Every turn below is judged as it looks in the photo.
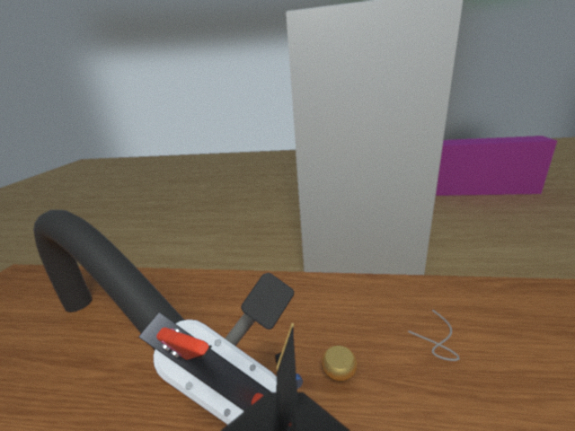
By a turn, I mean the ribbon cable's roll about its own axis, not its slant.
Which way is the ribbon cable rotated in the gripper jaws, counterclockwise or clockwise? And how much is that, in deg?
19° clockwise
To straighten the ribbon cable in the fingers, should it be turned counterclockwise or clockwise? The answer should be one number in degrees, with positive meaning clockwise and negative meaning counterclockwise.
-19
